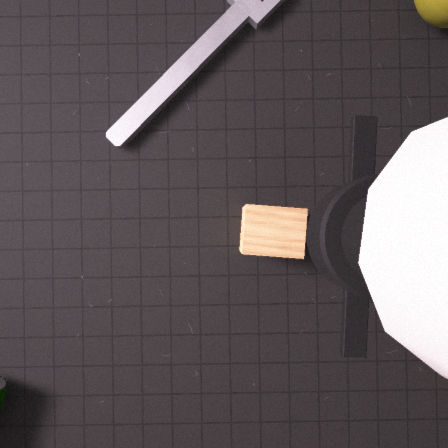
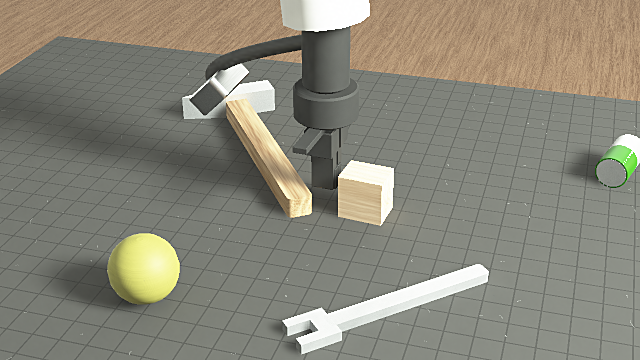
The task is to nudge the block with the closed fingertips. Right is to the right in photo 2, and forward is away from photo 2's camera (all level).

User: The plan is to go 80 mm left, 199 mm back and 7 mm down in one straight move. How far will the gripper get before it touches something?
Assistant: All the way
